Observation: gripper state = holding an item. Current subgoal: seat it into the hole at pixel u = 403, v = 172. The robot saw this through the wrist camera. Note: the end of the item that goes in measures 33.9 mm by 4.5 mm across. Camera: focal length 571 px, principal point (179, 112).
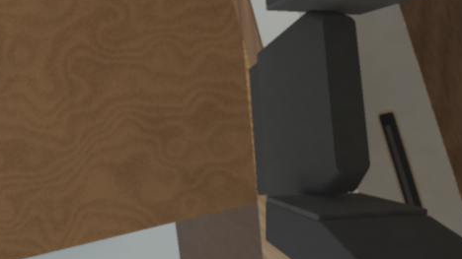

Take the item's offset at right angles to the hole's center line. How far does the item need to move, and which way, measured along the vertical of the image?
22.6 mm toward the bottom

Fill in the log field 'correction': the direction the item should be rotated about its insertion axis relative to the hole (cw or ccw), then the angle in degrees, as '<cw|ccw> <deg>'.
ccw 11

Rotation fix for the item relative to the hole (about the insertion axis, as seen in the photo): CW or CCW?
CCW

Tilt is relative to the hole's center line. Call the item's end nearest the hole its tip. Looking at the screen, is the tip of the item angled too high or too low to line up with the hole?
Too high

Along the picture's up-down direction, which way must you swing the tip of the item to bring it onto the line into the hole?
Downward

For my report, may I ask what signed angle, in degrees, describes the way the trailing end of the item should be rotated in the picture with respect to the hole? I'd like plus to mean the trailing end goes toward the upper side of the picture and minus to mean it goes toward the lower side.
+2°

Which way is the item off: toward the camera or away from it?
Toward the camera, 36.2 mm.

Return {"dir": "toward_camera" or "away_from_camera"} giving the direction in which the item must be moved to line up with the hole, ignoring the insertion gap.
{"dir": "away_from_camera"}
